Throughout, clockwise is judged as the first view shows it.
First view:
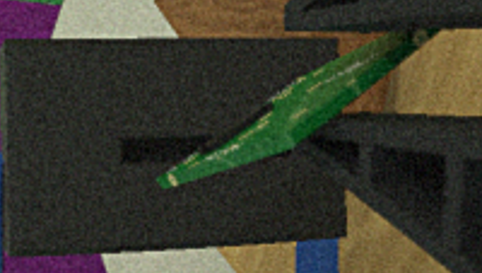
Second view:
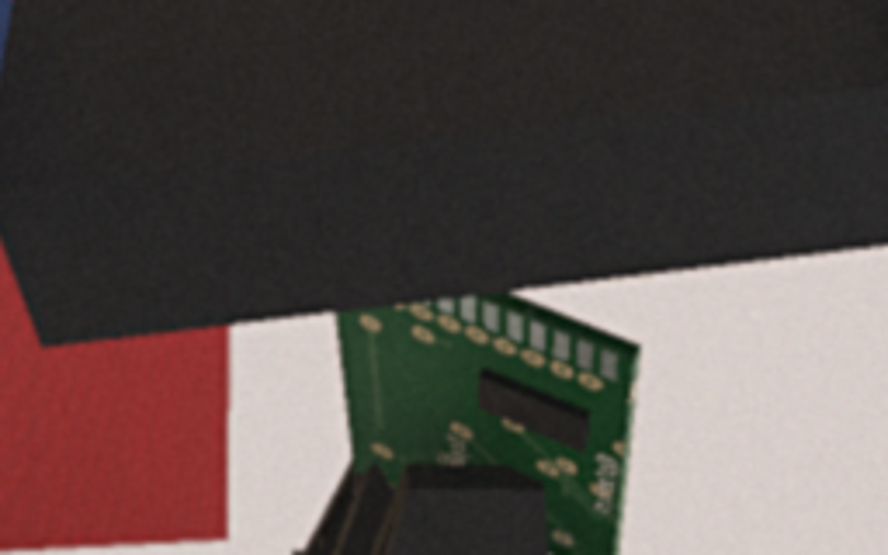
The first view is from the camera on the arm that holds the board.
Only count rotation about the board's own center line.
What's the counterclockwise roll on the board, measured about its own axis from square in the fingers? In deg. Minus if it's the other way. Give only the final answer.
31.0
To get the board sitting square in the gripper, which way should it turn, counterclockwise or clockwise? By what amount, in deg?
Clockwise, 31.0 degrees
